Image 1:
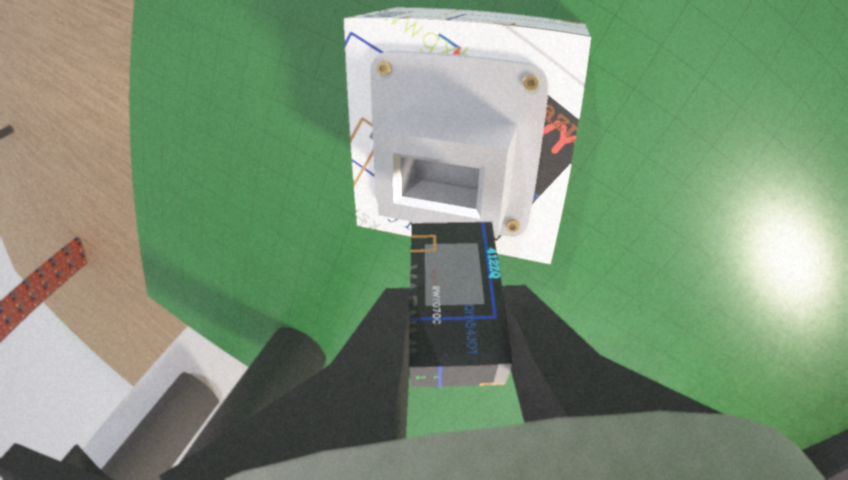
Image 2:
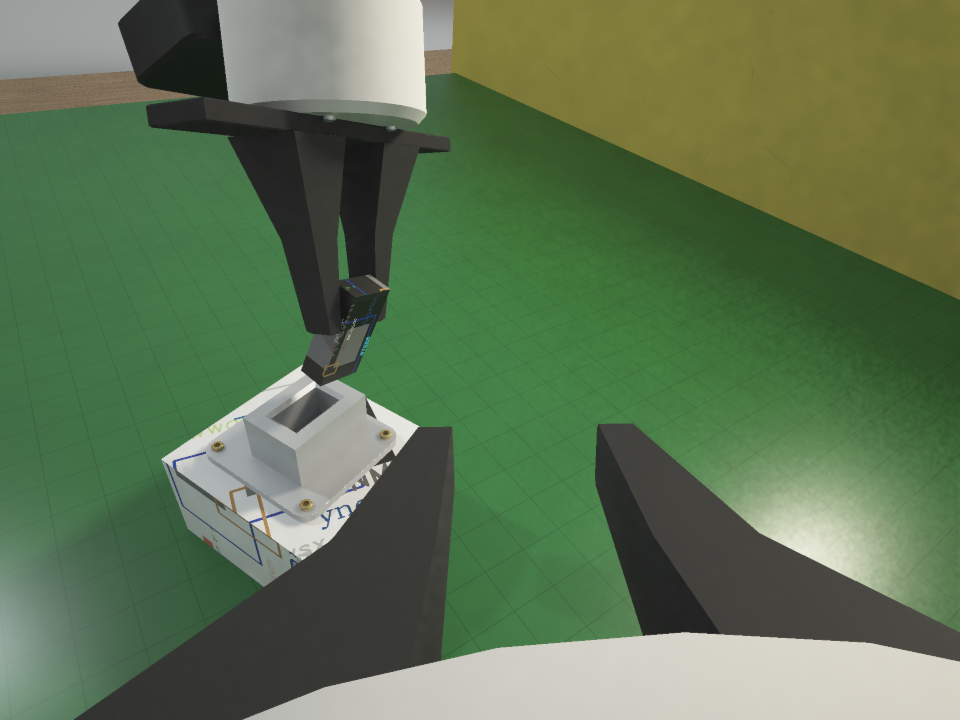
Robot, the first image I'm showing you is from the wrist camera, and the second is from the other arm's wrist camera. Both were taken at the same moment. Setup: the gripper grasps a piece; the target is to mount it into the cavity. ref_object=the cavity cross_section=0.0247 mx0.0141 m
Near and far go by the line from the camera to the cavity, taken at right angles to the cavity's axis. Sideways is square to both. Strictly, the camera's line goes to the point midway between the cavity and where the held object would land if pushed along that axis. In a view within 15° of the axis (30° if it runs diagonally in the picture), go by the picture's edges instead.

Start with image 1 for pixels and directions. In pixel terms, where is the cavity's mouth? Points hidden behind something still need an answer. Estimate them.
(436, 185)
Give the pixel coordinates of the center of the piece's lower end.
(451, 235)
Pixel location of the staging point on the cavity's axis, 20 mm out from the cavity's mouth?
(415, 219)
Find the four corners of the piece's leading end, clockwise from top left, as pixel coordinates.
(411, 222), (492, 221), (488, 248), (412, 249)
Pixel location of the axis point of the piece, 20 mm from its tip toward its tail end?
(455, 295)
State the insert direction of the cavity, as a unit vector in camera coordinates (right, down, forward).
[0.31, -0.54, 0.78]
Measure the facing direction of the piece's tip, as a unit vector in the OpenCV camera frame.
[-0.01, -0.74, 0.67]
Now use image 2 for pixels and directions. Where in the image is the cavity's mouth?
(306, 405)
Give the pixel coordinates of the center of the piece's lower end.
(329, 371)
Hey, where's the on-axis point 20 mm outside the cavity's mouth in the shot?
(300, 369)
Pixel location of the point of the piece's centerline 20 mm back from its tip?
(344, 331)
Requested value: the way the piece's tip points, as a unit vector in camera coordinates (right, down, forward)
[-0.42, 0.79, 0.44]
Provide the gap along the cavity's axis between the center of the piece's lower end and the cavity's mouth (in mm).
15.8
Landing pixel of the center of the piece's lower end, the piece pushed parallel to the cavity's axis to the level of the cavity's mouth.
(332, 400)
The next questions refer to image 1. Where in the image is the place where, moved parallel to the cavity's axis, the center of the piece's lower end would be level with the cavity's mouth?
(465, 208)
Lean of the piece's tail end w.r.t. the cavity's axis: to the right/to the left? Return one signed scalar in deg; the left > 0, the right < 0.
-21.9
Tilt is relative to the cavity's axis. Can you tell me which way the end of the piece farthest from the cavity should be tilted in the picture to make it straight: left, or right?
Left
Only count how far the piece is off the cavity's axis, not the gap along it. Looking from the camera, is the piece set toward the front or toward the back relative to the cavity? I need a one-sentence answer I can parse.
It is set toward the back.
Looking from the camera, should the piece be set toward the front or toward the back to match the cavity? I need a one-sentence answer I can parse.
It should be set toward the front.
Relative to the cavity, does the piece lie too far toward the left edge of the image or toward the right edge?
It lies too far toward the right edge.
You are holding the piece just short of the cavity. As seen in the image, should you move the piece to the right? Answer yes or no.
No
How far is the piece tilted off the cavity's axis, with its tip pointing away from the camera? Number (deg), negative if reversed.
-4.7
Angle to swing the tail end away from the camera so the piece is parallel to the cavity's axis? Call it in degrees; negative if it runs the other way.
-4.7
